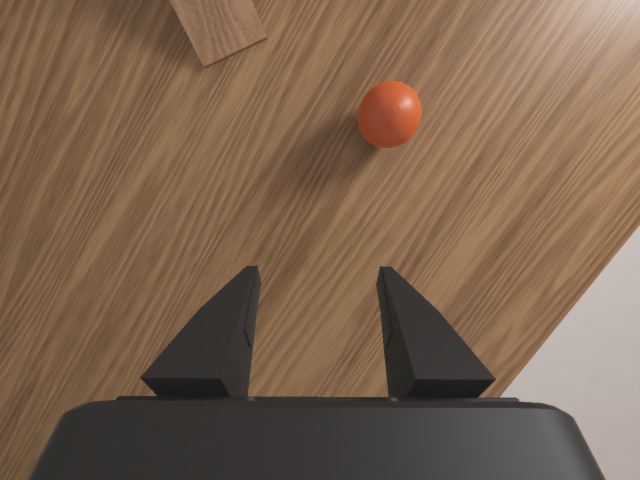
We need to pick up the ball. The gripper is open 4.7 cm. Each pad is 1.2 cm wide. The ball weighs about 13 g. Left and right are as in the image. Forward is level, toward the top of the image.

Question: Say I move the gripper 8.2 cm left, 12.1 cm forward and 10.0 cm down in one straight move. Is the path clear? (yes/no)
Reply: no

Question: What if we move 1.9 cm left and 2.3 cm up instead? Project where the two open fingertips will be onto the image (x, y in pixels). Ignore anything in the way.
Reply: [187, 294] and [332, 295]

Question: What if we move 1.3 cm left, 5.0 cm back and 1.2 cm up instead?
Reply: [223, 408] and [345, 409]

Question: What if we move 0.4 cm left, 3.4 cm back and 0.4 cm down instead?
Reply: [253, 348] and [363, 348]

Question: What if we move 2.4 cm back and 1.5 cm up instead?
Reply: [254, 349] and [383, 350]

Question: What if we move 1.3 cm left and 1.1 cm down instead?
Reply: [233, 267] and [342, 267]

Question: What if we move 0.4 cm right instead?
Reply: [270, 274] and [389, 275]

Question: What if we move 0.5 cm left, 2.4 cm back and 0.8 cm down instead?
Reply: [253, 322] and [361, 323]

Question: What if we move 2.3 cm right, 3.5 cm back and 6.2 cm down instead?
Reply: [317, 300] and [394, 301]
